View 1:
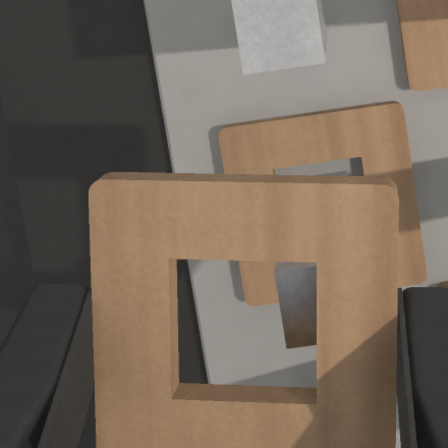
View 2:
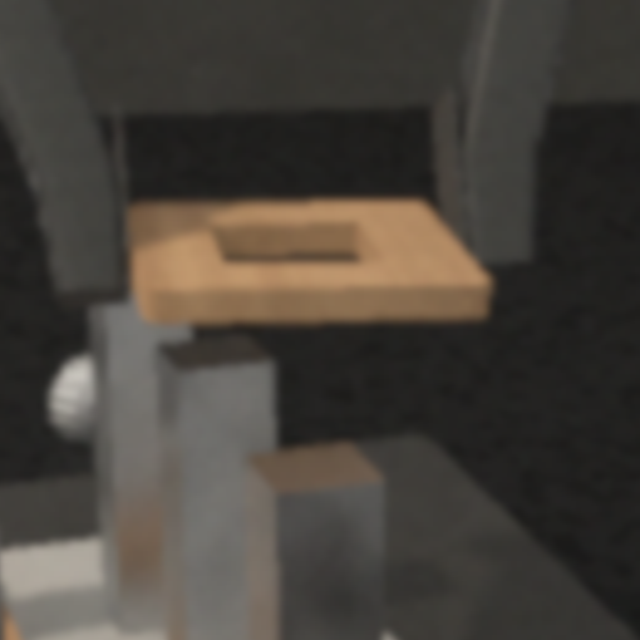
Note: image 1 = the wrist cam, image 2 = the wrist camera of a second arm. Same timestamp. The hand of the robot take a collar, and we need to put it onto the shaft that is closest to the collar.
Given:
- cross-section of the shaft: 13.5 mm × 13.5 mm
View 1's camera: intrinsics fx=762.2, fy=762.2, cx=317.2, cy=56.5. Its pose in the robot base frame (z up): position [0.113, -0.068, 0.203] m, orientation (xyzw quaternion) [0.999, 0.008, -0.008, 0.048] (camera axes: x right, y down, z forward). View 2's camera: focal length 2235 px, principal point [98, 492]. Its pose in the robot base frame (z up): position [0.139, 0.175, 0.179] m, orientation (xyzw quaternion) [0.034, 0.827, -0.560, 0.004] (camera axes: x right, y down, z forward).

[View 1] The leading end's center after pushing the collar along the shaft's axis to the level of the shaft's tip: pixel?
[255, 288]
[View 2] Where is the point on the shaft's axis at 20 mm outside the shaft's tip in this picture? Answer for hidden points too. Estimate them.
[209, 212]
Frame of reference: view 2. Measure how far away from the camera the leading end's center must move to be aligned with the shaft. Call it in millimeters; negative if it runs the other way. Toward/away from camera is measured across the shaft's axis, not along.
1.5
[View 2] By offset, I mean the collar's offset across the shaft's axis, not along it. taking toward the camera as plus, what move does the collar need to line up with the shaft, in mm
-1.5 mm
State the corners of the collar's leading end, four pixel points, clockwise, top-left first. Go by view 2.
[117, 236], [421, 232], [490, 318], [143, 325]
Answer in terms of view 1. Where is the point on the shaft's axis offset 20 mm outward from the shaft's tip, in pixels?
[318, 365]
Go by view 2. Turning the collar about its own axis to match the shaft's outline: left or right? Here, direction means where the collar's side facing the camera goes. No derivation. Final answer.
right
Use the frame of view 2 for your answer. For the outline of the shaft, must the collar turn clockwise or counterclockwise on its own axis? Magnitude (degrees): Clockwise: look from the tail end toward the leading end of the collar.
counterclockwise, 9°
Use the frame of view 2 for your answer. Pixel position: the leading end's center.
[292, 275]
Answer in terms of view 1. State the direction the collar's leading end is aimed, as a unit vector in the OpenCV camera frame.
[0.06, -0.11, 0.99]
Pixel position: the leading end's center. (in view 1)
[247, 317]
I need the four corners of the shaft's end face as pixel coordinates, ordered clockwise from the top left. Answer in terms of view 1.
[274, 271], [354, 260], [366, 338], [286, 349]
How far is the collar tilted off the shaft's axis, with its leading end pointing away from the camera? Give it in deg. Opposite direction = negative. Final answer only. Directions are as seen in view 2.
-1
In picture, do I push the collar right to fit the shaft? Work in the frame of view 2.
No
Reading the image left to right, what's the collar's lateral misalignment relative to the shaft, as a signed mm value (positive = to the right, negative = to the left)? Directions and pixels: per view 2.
+11.1 mm
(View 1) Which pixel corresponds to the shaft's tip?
[320, 305]
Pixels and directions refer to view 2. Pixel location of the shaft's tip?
[213, 352]
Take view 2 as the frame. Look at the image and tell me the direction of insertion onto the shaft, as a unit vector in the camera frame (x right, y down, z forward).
[0.04, 0.93, 0.37]
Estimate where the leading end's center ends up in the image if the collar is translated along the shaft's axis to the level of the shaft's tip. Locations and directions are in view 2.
[293, 354]
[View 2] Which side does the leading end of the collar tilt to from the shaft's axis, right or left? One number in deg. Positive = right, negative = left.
-3
